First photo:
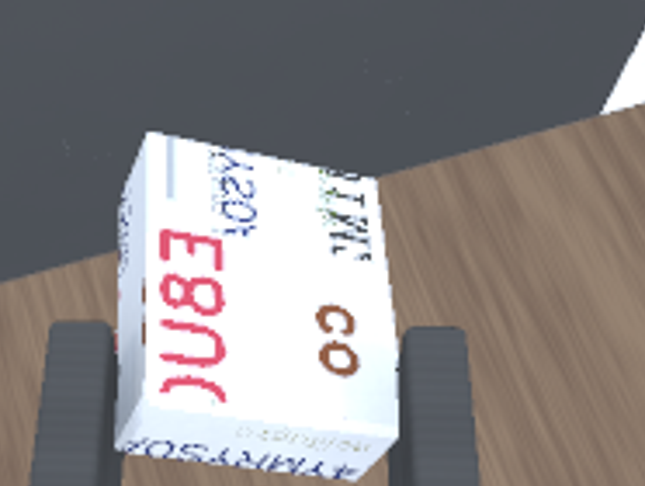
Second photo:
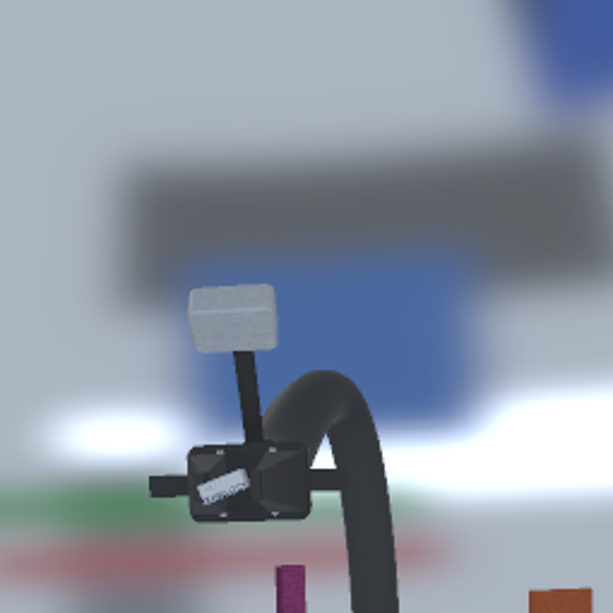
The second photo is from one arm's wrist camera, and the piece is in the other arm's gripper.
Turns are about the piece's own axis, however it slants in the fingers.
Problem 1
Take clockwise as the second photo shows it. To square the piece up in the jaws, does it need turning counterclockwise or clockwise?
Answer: clockwise

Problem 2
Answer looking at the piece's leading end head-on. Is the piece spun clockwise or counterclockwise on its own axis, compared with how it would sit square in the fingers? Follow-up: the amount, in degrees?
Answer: 19° counterclockwise
